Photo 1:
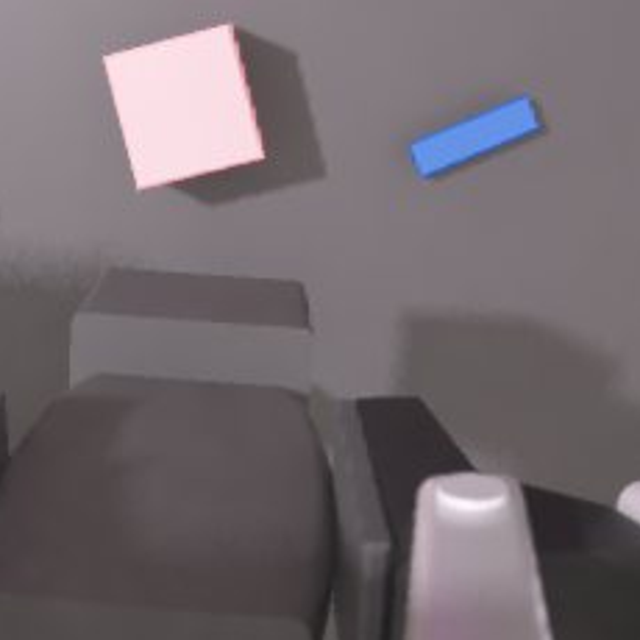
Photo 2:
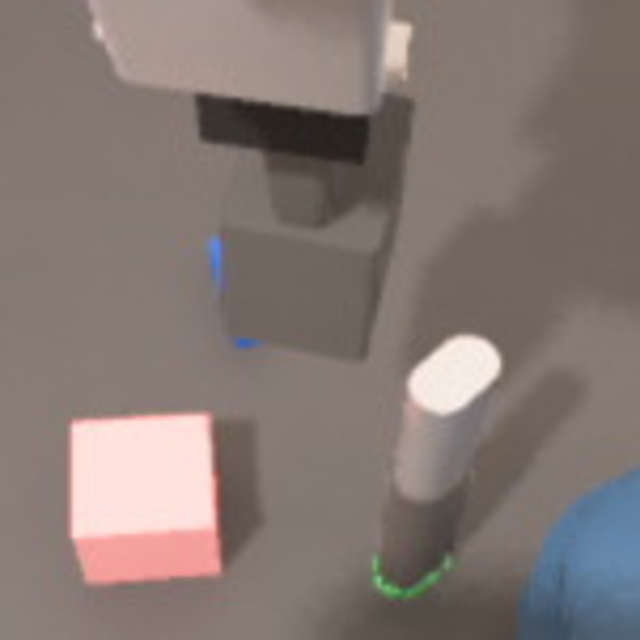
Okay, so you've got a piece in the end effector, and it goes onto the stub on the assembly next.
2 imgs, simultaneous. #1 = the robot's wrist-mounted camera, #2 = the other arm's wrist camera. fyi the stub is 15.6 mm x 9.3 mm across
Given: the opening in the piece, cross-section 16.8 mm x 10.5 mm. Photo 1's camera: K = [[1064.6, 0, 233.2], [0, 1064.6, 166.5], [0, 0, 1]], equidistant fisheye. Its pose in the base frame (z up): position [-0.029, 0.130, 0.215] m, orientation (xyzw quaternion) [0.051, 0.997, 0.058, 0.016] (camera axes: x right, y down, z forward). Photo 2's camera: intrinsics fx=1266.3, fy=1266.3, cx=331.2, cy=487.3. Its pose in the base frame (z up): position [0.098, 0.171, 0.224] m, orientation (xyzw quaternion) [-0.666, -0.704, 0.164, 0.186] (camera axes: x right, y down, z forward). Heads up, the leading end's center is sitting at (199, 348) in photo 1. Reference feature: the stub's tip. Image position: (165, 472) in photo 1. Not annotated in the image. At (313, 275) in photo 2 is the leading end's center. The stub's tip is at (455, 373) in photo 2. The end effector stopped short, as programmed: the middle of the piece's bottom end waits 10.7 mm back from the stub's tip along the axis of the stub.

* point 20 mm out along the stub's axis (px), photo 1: (152, 530)
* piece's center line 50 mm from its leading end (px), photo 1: (168, 505)
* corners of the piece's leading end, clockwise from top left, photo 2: (265, 192), (400, 219), (364, 365), (219, 336)
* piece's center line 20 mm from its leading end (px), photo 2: (317, 180)
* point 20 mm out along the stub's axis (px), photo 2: (474, 291)
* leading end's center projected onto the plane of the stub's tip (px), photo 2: (310, 319)
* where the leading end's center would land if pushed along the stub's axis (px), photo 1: (204, 327)
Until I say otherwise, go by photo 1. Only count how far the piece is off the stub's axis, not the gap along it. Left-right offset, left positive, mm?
-1 mm
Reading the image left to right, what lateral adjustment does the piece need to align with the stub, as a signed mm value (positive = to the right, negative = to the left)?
-1 mm
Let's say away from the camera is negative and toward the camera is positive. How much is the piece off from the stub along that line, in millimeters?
+23 mm
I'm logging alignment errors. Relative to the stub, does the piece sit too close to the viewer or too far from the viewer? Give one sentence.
It sits too close to the viewer.
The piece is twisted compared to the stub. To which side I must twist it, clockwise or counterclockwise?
Clockwise
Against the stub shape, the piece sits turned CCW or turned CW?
CCW
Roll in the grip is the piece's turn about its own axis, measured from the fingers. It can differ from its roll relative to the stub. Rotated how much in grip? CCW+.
-4°
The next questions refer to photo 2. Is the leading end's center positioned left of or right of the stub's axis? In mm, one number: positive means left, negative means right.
+23
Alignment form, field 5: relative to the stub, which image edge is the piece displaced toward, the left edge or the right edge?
Left edge
